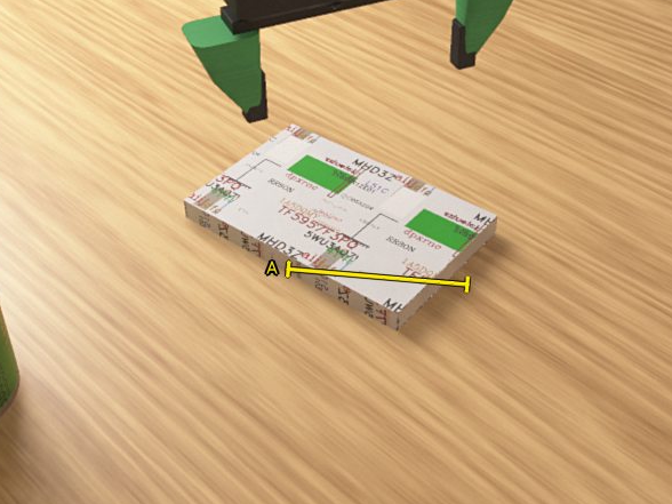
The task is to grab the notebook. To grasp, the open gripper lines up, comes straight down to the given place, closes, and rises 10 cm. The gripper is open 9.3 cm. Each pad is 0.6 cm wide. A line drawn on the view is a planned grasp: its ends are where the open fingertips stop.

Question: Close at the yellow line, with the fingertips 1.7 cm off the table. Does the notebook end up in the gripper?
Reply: No.
